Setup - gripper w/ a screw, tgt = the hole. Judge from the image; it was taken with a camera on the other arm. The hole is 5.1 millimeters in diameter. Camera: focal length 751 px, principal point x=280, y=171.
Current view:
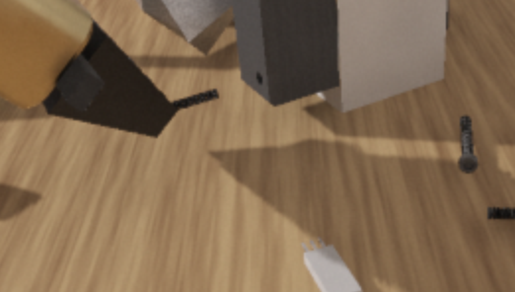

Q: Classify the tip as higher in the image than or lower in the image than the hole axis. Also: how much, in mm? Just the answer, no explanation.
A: 1 mm lower
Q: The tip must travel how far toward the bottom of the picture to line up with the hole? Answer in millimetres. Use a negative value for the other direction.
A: -1
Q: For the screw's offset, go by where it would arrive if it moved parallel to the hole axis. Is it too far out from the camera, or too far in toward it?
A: Too far out from the camera, 3 mm.
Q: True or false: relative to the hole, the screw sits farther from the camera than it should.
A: True
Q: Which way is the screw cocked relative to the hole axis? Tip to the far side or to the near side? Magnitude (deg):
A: Unclear from this view: somewhere between 21.0 degrees to the near side and 9.0 degrees to the far side. A closer look or another angle would help.
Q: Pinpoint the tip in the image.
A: x=217, y=93
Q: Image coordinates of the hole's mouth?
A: x=259, y=78
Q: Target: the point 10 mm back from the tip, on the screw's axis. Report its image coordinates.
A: x=190, y=101
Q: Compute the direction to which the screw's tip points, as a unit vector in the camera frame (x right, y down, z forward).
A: [0.89, -0.31, 0.33]
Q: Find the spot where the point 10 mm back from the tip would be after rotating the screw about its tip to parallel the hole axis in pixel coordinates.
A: x=191, y=101
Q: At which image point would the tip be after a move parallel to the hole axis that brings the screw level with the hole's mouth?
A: x=256, y=81
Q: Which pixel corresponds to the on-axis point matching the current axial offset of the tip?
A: x=219, y=90
